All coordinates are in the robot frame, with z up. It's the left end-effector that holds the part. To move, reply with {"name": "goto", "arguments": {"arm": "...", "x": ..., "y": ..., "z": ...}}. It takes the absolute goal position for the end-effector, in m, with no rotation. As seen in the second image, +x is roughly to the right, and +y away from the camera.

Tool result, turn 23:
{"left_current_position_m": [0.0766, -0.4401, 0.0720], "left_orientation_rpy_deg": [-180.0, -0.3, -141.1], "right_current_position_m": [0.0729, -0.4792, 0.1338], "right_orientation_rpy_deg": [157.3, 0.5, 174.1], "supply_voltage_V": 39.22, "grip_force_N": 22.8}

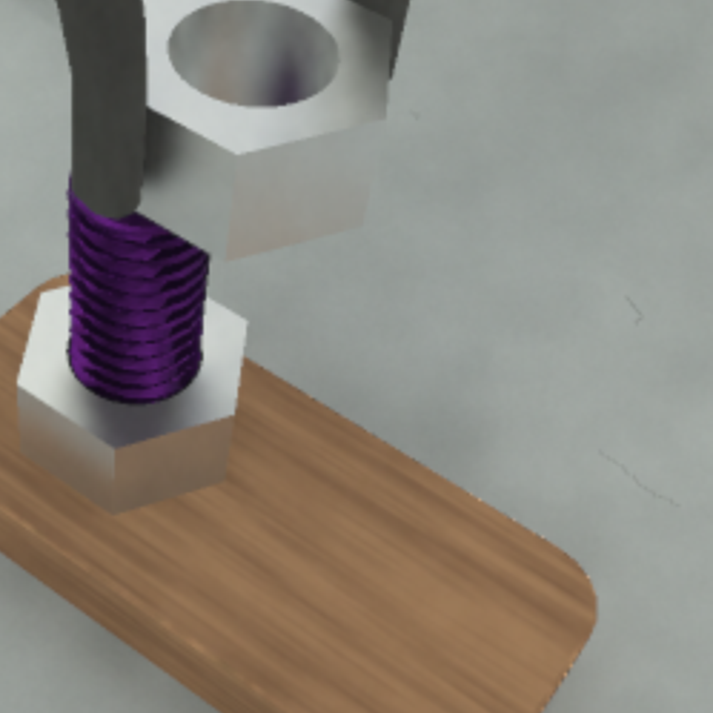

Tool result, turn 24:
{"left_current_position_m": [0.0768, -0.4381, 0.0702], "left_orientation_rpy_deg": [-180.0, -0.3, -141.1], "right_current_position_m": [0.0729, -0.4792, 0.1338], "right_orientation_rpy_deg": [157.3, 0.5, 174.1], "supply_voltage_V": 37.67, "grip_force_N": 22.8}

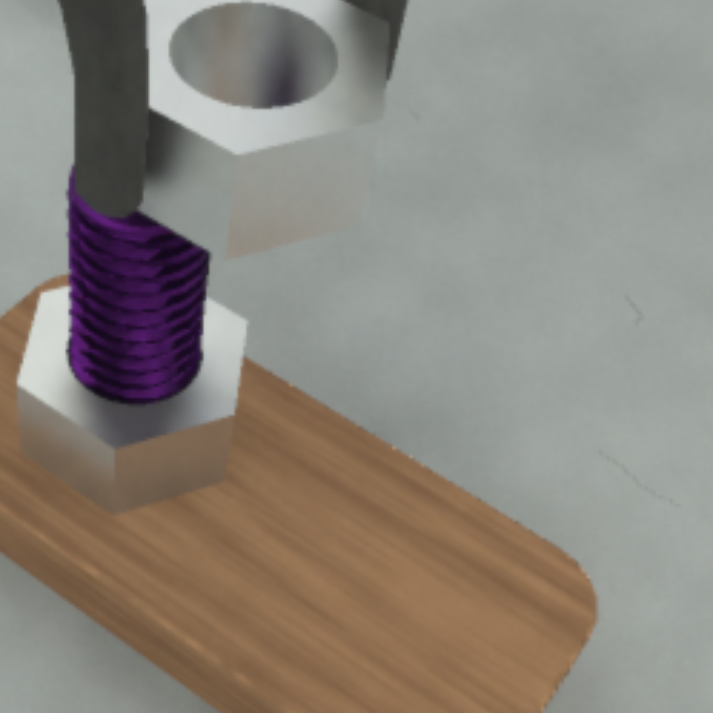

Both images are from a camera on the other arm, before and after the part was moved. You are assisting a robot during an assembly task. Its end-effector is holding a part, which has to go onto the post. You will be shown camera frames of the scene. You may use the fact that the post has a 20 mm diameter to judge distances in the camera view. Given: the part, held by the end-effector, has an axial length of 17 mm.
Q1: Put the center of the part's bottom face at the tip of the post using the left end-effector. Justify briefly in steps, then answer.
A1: Now at [0.0768, -0.4381, 0.0702]
Move by [-0.0126, -0.0023, -0.0014]
x: 0.0768 - 0.0126 = 0.0642
y: -0.4381 - 0.0023 = -0.4404
z: 0.0702 - 0.0014 = 0.0688
Final answer: {"name": "goto", "arguments": {"arm": "left", "x": 0.0642, "y": -0.4404, "z": 0.0688}}
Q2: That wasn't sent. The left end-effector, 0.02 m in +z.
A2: {"name": "goto", "arguments": {"arm": "left", "x": 0.0768, "y": -0.4381, "z": 0.0902}}
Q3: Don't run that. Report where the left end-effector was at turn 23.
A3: [0.0766, -0.4401, 0.0720]
